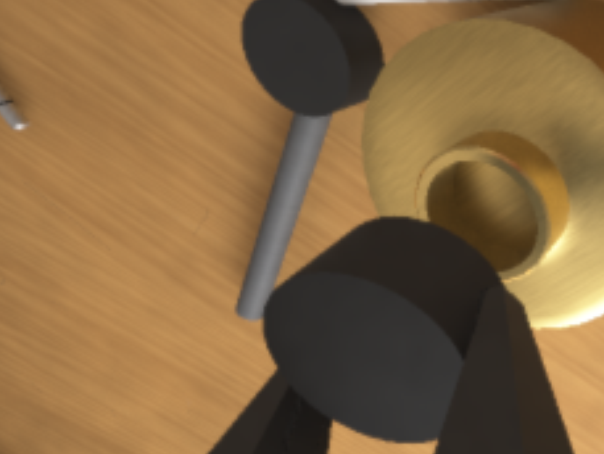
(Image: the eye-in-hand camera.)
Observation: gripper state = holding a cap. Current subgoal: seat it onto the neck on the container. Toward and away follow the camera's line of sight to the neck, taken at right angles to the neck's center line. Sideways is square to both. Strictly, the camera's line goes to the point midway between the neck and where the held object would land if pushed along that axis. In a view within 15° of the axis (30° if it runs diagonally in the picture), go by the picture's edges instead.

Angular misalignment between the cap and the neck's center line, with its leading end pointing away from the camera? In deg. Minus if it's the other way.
-2
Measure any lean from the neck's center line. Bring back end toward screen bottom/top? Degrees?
Toward screen top, 3°
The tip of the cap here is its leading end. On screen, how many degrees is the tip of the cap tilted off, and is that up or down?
3°, up
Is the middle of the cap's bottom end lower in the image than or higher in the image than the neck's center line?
lower
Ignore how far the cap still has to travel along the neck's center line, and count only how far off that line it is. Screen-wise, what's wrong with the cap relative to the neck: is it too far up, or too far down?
It's too far down on the screen.
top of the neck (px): [481, 219]
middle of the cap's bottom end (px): [426, 301]
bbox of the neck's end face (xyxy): [416, 150, 547, 280]
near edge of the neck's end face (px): [525, 178]
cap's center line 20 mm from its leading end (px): [372, 362]
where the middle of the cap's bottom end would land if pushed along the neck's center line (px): [489, 241]
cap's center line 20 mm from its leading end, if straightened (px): [369, 356]
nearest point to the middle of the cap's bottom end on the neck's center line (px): [415, 276]
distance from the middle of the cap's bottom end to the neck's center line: 6 mm
